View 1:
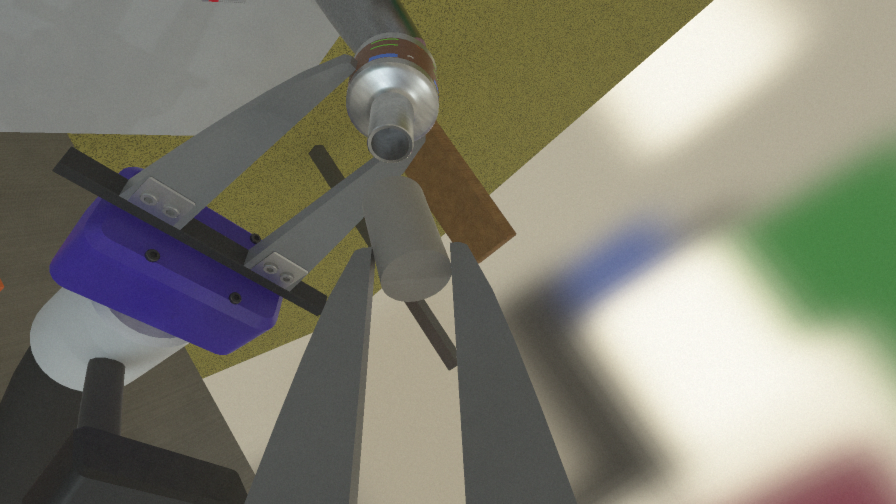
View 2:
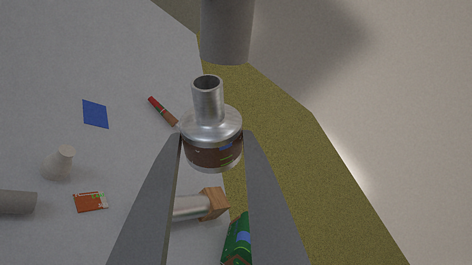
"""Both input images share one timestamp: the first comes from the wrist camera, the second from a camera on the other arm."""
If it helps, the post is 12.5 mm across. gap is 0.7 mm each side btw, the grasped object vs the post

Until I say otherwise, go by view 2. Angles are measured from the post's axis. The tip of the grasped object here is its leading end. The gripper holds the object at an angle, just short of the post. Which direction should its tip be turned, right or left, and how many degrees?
Right, 8 degrees
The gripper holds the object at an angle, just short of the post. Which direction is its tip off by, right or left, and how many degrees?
Left, 8 degrees
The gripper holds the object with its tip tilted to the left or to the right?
The tip is tilted to the left.
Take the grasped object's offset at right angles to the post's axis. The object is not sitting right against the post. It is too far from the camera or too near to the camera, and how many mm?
Too near to the camera, by 5.9 mm.
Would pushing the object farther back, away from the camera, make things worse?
No
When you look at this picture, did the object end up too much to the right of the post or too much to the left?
right
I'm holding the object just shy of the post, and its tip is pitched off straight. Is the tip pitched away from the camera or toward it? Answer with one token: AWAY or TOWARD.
TOWARD
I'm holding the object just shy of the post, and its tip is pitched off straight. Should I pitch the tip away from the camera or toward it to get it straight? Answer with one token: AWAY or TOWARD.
AWAY
